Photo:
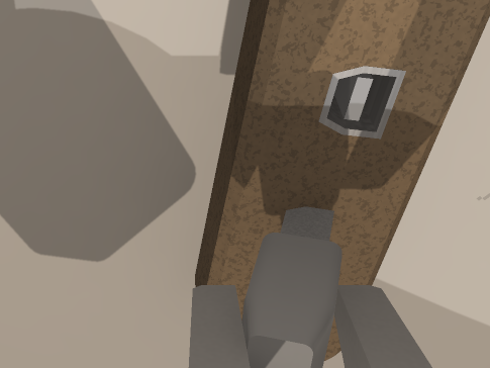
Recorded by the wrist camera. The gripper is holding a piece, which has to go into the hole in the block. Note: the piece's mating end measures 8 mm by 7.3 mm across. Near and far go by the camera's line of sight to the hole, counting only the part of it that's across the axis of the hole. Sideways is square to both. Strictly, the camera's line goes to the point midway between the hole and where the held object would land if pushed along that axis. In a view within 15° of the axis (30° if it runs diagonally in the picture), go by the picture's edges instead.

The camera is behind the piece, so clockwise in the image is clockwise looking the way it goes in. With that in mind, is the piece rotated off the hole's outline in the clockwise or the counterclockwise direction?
It's rotated off in the counterclockwise direction.
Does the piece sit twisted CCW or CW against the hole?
It sits twisted 7° CCW.
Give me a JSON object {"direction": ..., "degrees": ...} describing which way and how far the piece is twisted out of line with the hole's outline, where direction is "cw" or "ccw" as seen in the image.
{"direction": "ccw", "degrees": 7}
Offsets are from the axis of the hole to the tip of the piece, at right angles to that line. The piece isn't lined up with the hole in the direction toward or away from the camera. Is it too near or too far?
Too far
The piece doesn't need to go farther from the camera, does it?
No, it doesn't.
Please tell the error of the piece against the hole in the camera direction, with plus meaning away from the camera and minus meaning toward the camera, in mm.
+17.3 mm
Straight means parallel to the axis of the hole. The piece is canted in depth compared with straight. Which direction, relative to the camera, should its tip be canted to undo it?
Toward the camera
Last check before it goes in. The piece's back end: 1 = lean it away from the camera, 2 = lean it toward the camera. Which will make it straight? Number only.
1
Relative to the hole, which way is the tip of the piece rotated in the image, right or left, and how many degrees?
Right, 13 degrees
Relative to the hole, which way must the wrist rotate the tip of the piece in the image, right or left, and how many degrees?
Left, 13 degrees
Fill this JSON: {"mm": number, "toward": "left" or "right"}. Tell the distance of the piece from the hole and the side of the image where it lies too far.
{"mm": 12.8, "toward": "left"}
